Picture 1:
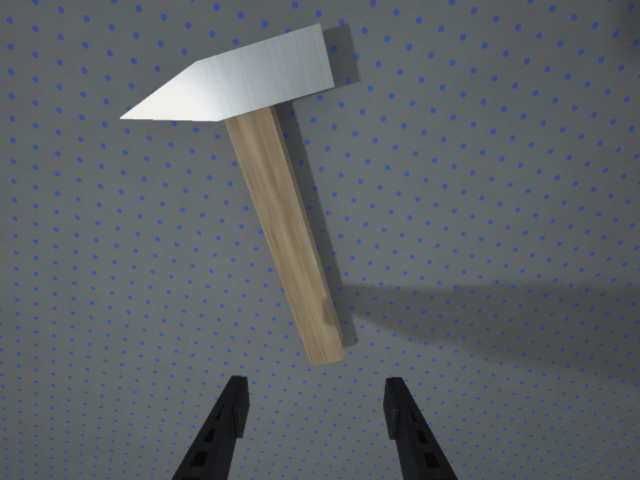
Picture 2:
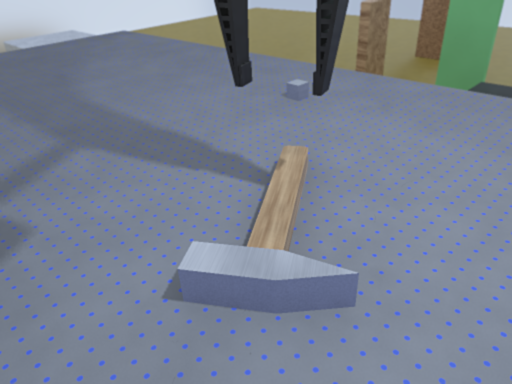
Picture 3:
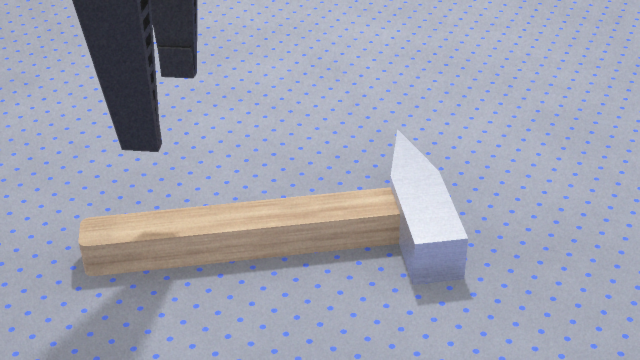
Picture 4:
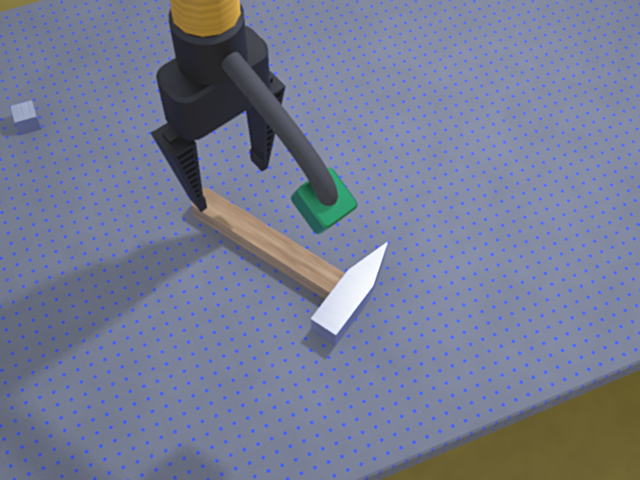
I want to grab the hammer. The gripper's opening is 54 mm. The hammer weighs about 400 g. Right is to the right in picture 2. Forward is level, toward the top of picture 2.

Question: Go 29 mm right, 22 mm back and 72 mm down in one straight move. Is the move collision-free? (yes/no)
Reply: no
